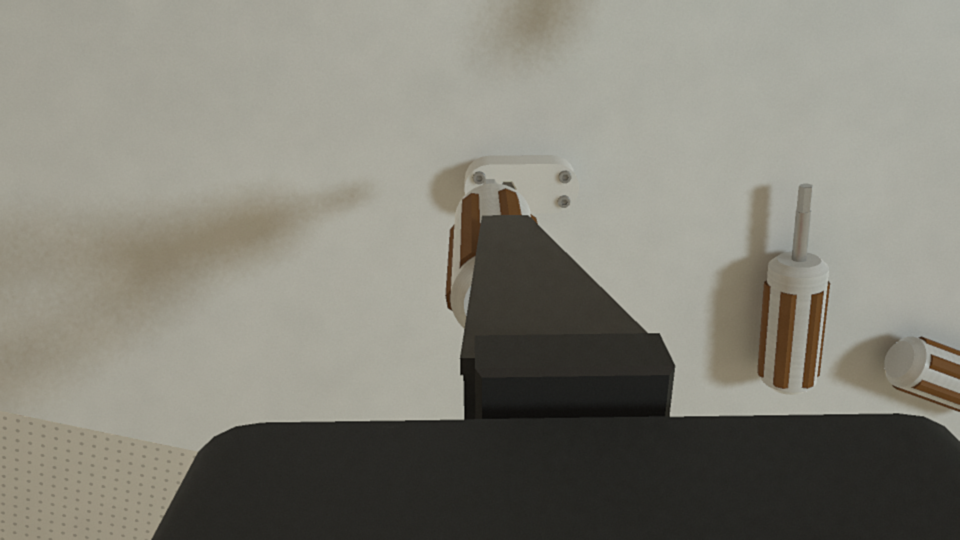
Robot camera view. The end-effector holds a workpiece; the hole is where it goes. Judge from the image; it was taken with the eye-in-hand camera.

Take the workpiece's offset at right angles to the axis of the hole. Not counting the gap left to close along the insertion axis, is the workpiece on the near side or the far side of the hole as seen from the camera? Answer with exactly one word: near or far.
near

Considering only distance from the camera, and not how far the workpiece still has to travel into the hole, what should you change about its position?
Move it farther from the camera

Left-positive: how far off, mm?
5.8 mm

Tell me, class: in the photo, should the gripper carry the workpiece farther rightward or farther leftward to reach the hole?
It should carry it farther rightward.
